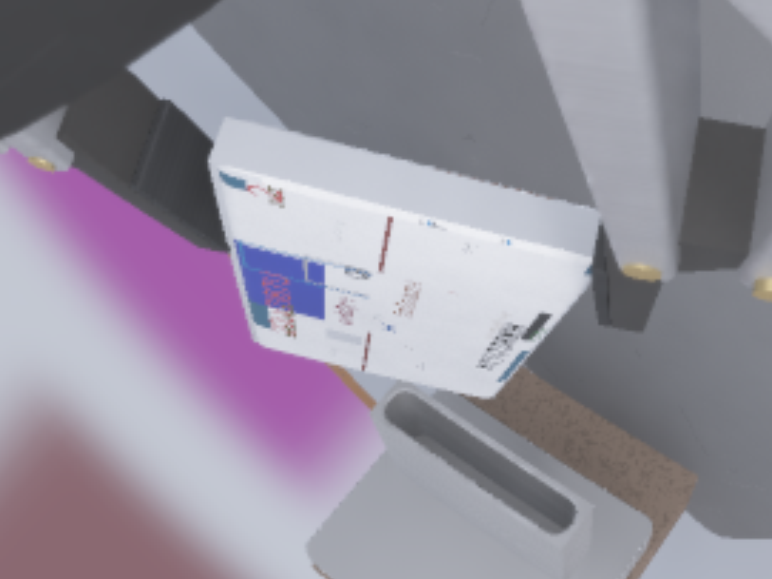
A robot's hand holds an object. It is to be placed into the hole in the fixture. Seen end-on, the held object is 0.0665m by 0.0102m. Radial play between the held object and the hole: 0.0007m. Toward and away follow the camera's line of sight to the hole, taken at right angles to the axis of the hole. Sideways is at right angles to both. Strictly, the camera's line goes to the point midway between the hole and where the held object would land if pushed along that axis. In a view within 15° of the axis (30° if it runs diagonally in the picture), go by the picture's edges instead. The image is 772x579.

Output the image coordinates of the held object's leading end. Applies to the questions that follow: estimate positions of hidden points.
[378, 356]

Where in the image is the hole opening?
[476, 459]

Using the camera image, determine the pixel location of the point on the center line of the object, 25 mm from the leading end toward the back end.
[384, 328]

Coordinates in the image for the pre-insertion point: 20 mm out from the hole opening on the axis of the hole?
[469, 433]

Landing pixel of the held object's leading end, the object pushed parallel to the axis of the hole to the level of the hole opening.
[403, 418]

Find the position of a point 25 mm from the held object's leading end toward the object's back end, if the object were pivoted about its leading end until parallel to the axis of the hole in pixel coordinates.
[358, 306]

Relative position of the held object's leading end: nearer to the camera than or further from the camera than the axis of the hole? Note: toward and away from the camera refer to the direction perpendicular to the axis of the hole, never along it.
further

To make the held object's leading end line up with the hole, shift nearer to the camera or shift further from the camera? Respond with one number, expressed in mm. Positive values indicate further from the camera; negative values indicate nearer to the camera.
-20

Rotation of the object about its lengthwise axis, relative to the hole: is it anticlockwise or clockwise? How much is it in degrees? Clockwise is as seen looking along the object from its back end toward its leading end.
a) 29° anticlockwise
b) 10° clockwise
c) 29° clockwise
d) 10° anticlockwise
a

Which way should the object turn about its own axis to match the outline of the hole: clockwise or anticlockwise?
clockwise

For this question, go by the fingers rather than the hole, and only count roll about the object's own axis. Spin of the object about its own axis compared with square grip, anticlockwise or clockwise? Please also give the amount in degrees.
anticlockwise, 4°

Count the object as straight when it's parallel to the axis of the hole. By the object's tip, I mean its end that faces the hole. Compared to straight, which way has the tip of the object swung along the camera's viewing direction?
Away from the camera

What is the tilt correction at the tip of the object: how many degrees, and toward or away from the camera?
17° toward the camera

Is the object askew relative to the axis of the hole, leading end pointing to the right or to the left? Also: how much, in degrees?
left, 10°

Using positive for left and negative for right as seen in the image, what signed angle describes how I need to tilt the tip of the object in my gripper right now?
-10°
